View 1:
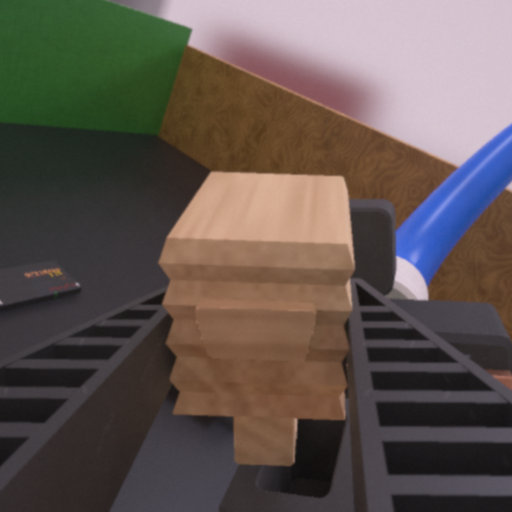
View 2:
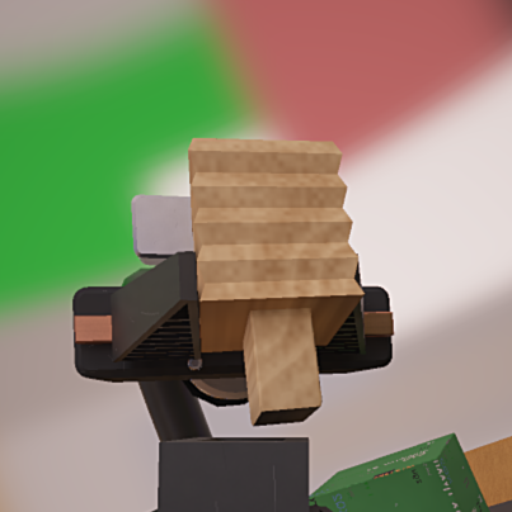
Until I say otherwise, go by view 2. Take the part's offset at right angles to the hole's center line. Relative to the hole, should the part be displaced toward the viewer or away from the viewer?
Away from the viewer
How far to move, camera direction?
0.9 mm away from the camera.
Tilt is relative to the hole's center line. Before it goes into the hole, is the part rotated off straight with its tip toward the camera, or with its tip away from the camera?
It's rotated with its tip toward the camera.
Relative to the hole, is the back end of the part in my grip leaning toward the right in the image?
No
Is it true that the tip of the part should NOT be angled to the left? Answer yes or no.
no
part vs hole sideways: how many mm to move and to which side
7.7 mm, left
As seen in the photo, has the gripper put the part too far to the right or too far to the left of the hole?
It has put it too far to the right.
